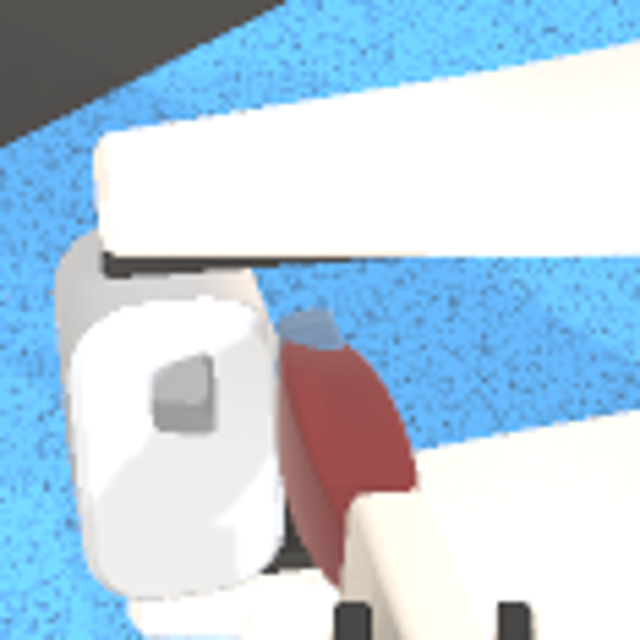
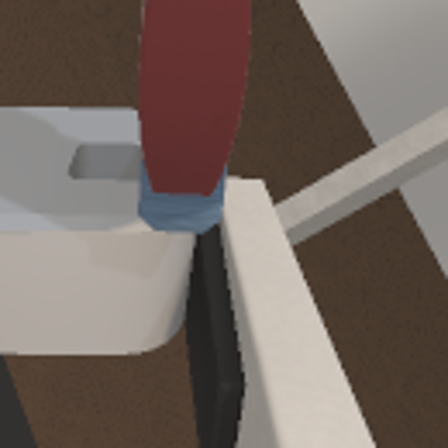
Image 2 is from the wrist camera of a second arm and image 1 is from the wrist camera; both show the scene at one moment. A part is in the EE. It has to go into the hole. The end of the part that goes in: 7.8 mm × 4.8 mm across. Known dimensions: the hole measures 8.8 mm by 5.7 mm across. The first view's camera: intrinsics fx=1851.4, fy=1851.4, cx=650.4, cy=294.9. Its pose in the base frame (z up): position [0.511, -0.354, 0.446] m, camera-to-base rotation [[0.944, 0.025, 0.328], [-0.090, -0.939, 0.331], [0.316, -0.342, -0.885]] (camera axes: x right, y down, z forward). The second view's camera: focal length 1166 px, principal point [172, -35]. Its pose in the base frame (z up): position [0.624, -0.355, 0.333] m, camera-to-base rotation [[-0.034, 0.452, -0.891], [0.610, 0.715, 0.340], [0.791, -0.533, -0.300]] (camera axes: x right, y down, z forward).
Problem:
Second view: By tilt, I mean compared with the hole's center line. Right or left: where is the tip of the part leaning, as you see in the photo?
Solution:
right
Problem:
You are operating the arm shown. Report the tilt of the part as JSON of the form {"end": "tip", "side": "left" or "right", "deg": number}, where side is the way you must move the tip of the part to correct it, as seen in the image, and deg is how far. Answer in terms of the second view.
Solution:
{"end": "tip", "side": "left", "deg": 2}
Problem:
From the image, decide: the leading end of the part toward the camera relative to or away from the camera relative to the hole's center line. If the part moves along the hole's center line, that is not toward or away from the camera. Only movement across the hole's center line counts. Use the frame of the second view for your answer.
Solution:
toward
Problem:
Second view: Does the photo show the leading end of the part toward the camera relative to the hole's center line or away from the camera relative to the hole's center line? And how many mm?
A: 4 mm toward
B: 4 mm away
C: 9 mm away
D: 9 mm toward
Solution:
D
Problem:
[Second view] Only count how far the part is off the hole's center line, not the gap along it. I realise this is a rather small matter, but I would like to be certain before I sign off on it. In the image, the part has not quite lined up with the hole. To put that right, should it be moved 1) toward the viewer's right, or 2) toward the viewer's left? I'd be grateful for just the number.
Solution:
2
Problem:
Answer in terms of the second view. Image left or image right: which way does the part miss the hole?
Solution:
Image right
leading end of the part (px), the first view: [297, 333]
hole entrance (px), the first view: [183, 397]
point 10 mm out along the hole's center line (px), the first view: [199, 455]
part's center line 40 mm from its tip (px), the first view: [398, 607]
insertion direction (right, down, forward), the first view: [-0.34, -0.46, 0.82]
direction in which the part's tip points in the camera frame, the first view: [-0.34, -0.48, 0.81]
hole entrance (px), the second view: [110, 161]
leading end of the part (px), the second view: [178, 220]
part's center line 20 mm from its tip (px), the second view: [192, 48]
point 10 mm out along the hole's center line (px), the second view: [116, 82]
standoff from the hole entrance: 2 mm
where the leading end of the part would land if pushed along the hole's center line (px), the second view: [177, 232]
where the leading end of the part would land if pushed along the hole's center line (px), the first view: [294, 326]
